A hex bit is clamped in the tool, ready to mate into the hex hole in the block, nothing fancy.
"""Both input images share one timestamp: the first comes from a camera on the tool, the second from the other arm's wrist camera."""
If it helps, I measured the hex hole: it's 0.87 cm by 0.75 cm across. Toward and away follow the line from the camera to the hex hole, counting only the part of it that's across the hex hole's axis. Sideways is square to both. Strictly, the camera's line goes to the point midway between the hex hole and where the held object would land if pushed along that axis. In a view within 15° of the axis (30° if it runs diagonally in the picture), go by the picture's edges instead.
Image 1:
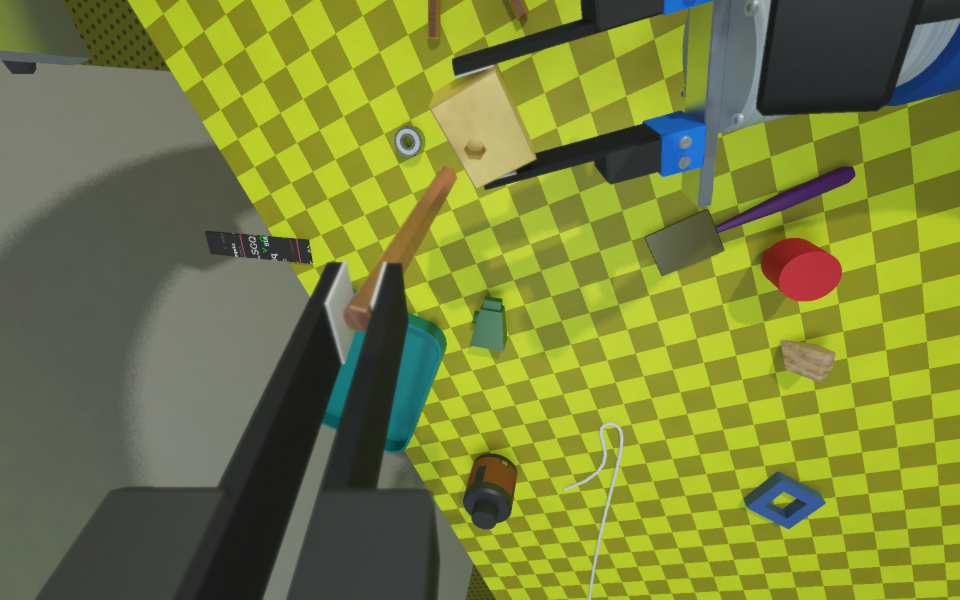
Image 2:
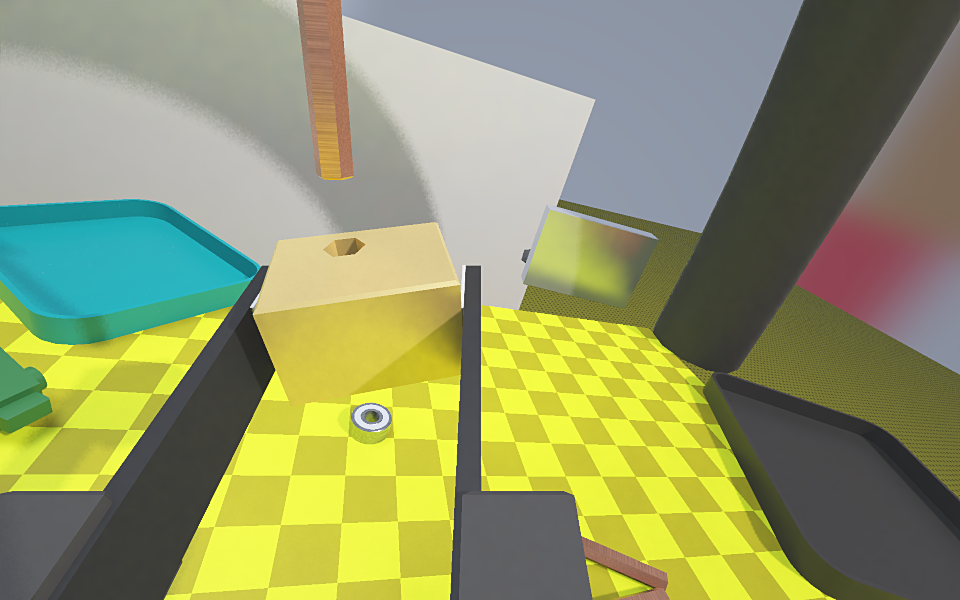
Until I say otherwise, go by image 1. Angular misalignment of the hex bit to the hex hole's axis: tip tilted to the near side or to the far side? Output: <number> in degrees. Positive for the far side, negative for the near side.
1
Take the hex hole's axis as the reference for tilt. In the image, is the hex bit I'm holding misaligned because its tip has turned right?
Yes
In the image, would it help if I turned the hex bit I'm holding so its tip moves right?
No
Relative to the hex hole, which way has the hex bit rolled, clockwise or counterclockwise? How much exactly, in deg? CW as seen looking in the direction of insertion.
Clockwise, 8 deg
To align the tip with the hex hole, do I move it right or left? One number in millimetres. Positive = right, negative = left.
9
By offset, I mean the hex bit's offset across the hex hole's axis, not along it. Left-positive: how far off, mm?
9 mm
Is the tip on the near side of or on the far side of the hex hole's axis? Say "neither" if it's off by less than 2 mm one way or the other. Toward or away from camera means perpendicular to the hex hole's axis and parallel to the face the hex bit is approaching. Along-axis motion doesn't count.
Far side
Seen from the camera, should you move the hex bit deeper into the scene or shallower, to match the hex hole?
Shallower
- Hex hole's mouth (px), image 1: (475, 149)
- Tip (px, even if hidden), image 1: (447, 175)
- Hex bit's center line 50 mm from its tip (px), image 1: (405, 242)
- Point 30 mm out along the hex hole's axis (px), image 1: (474, 183)
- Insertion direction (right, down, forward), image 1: [0.00, -0.64, 0.77]
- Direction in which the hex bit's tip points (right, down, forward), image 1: [0.17, -0.60, 0.78]
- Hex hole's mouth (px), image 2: (344, 246)
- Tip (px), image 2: (335, 177)
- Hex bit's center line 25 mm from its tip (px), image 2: (322, 40)
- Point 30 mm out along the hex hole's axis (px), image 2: (307, 85)
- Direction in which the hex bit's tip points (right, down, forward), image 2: [-0.06, 0.89, 0.45]
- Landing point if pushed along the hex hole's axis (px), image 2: (345, 224)
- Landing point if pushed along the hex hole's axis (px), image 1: (449, 163)
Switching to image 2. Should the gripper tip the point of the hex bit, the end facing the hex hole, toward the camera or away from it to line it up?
Away from it
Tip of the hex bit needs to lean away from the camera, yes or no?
Yes
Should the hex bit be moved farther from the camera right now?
No
